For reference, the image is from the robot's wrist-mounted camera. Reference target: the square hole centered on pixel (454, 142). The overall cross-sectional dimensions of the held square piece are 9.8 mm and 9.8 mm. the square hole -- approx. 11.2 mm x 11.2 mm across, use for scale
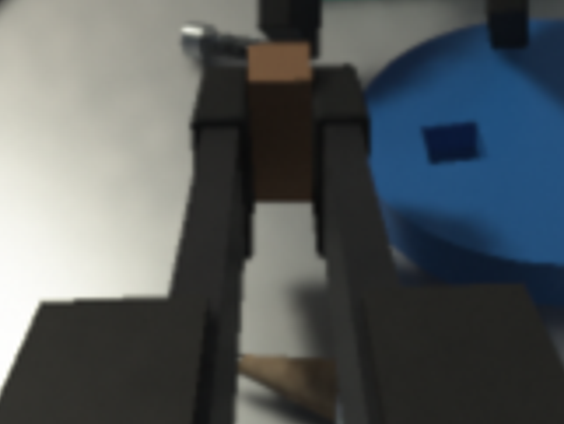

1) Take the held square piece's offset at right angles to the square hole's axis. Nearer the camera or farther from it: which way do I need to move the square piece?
Farther from it.

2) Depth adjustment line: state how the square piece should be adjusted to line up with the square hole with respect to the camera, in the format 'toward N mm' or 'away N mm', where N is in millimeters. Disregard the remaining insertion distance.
away 12.8 mm

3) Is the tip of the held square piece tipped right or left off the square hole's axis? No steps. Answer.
left

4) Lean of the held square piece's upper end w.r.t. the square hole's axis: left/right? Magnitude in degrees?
right, 6.5°

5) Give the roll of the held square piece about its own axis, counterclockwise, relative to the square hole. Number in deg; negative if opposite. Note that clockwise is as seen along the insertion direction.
-0.5
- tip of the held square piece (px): [282, 184]
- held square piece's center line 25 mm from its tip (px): [279, 74]
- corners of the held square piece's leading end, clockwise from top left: [255, 166], [308, 165], [311, 203], [255, 204]
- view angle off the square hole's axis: 49.8°
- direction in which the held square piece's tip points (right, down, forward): [-0.02, 0.71, 0.70]
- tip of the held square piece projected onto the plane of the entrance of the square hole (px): [285, 200]
